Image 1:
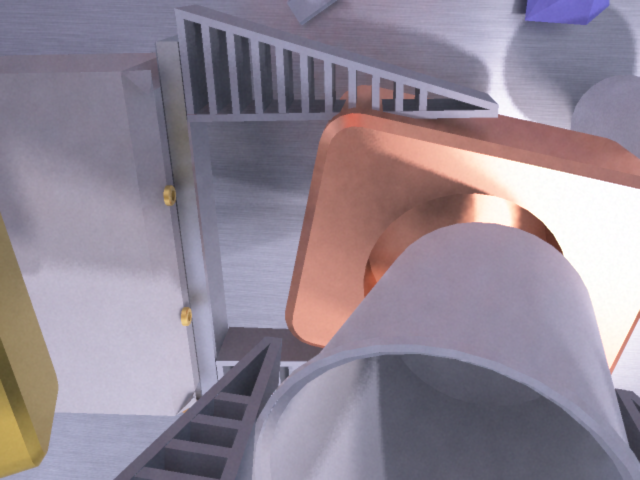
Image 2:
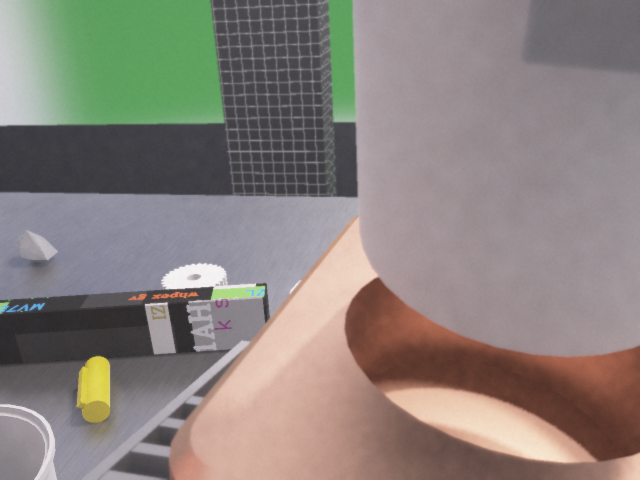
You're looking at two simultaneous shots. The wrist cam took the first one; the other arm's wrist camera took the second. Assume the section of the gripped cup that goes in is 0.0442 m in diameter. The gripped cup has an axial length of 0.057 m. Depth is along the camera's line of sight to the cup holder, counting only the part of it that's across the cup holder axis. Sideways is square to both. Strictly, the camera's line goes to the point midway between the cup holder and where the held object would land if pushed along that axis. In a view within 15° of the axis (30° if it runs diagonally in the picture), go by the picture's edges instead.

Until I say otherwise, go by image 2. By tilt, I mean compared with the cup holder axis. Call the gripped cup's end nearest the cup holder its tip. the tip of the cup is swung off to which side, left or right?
left
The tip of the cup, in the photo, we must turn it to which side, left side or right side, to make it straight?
right
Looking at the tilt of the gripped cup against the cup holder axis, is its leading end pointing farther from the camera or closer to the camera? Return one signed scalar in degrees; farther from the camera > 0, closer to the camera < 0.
13
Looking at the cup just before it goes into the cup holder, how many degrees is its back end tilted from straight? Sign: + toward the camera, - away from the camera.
+13°
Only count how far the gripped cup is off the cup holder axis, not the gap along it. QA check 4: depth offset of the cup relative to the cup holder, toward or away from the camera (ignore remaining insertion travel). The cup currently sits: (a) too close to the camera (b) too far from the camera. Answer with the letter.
b
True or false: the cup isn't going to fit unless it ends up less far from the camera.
True
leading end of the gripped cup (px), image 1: [481, 319]
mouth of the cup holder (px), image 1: [463, 288]
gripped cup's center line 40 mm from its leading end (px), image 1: [452, 441]
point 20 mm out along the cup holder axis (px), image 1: [472, 333]
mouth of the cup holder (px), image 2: [506, 336]
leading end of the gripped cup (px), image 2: [518, 231]
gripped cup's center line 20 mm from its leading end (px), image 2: [553, 98]
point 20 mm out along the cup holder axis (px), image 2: [535, 211]
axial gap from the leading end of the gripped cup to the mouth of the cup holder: 15.9 mm
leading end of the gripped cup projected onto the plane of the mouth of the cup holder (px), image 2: [497, 327]
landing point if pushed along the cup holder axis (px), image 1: [472, 284]
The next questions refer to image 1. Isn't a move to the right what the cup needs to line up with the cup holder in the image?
No
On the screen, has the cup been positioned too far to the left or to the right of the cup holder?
It has been positioned too far to the right.
